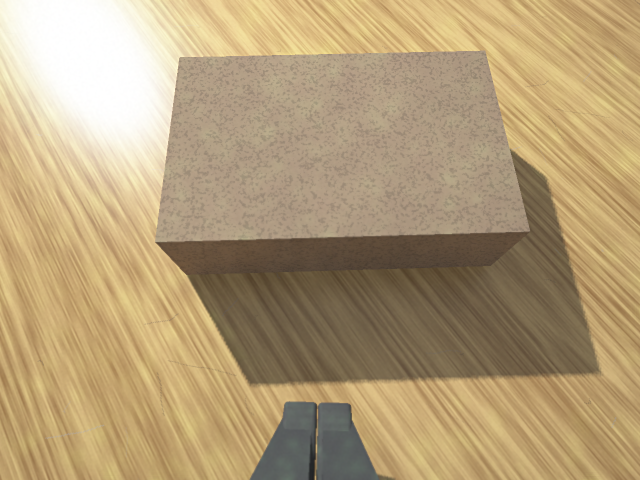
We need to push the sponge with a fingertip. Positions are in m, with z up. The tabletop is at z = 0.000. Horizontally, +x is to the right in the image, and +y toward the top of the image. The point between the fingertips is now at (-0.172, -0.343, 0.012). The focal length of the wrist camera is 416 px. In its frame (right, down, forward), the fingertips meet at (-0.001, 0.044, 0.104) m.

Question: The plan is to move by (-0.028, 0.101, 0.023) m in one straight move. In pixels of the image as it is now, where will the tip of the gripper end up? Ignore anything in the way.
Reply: (222, 38)

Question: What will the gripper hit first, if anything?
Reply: The sponge

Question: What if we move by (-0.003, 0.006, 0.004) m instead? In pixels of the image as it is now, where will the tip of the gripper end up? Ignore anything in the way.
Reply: (306, 386)

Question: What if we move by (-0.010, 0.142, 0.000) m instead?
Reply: (292, 12)
